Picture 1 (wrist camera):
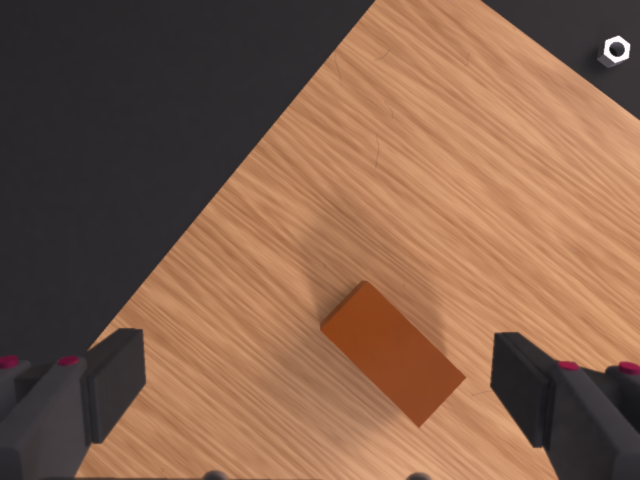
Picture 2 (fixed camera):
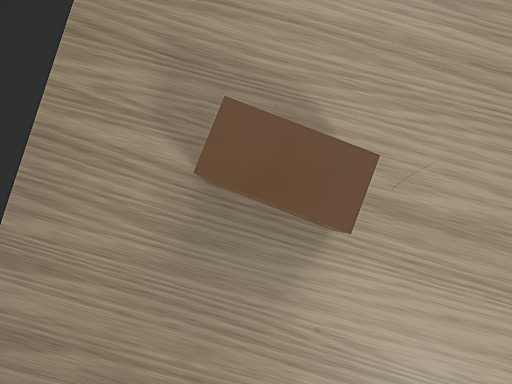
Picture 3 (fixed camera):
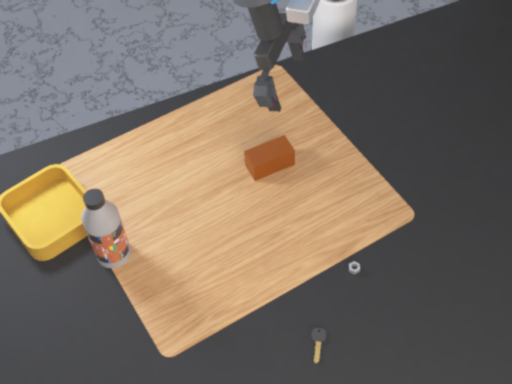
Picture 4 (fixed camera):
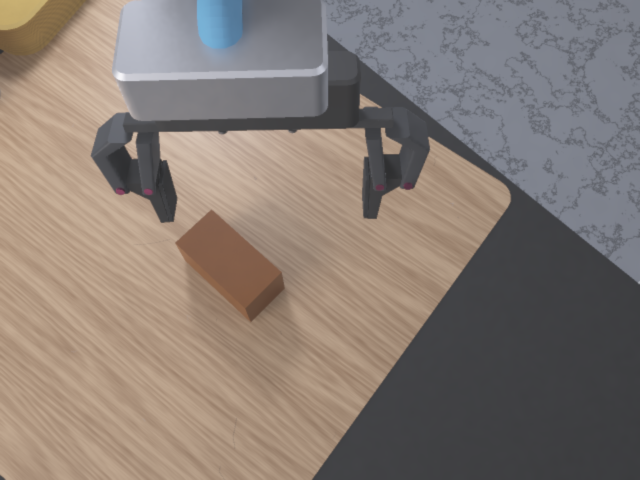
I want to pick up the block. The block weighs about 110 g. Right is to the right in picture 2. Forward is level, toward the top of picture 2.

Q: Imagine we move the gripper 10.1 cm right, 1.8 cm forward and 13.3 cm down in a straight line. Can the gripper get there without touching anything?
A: No.
